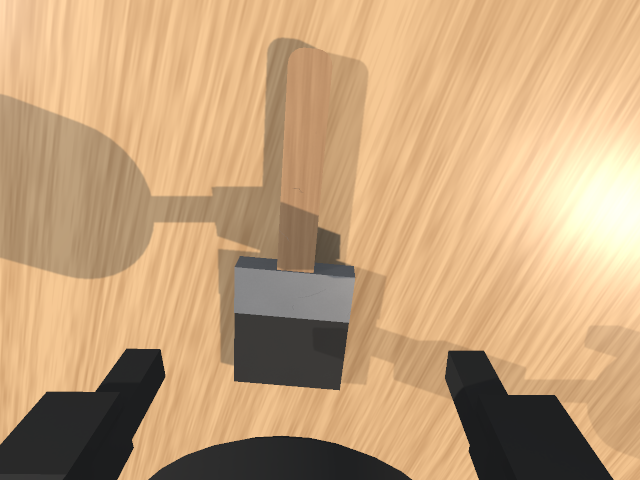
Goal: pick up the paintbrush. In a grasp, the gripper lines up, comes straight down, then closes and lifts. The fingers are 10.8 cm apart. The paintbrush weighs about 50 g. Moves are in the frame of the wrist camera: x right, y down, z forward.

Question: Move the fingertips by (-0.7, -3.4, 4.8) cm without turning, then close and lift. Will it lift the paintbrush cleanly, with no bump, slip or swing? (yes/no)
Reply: yes

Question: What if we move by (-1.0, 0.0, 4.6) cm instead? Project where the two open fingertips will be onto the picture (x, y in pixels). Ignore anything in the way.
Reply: (180, 332) and (397, 333)

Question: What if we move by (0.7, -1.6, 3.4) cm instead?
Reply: (206, 305) and (438, 306)

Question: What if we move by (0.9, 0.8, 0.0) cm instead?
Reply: (188, 380) and (469, 381)

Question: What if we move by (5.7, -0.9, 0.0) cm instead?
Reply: (313, 336) and (595, 338)

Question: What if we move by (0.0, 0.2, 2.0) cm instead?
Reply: (182, 350) and (431, 352)

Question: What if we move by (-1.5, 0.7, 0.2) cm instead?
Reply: (128, 376) and (404, 378)
